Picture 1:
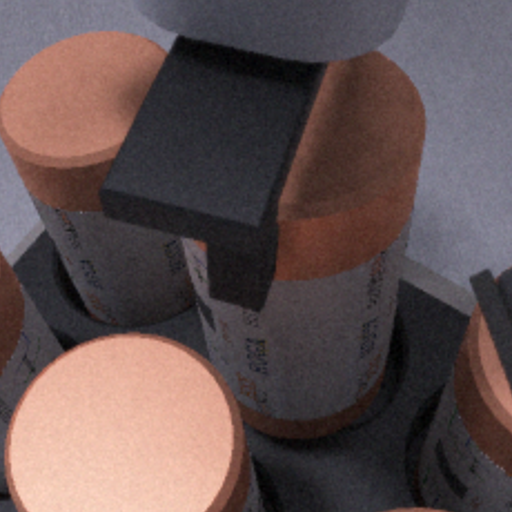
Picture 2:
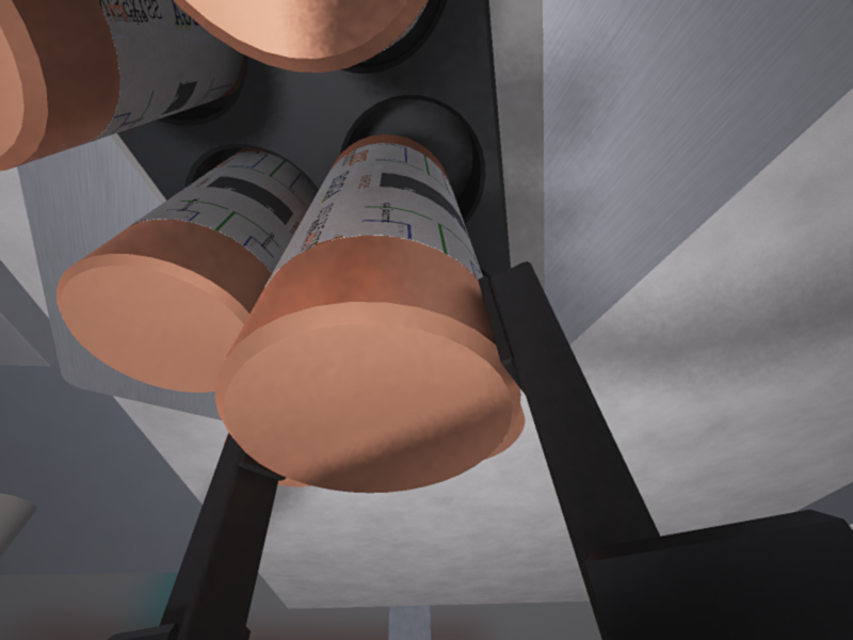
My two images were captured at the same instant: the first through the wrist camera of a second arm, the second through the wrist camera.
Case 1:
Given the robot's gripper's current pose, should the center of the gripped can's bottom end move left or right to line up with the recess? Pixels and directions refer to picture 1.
right

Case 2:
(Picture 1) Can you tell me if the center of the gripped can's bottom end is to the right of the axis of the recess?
no

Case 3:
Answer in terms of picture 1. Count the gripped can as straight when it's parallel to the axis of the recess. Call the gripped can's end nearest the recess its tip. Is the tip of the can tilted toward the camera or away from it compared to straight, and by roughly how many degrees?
Toward the camera, 2°

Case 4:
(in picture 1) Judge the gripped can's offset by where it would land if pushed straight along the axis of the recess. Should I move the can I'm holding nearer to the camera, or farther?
I should move it farther.

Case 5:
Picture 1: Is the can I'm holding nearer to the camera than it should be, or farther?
It's nearer than it should be.

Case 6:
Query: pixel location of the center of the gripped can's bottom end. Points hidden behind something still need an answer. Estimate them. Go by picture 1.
(299, 362)

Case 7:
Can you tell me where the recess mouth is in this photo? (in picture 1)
(311, 346)

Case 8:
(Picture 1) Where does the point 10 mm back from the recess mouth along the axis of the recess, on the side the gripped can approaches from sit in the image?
(310, 332)

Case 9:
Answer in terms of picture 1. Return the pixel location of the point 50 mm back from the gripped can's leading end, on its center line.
(296, 271)

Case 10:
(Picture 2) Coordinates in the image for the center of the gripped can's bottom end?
(390, 202)

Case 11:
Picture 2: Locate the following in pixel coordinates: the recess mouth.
(412, 181)

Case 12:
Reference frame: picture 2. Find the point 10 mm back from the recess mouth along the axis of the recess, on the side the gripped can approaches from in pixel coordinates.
(412, 189)

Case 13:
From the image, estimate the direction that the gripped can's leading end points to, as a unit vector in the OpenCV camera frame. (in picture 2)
[-0.06, -0.63, 0.77]

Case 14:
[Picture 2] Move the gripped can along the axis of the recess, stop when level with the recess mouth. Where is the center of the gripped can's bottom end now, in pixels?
(391, 193)

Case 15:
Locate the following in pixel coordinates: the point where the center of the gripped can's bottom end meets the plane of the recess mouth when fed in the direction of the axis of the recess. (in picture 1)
(300, 376)

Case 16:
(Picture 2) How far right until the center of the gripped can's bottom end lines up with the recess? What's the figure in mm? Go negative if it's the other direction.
8.9

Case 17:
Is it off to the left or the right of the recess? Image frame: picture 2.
left
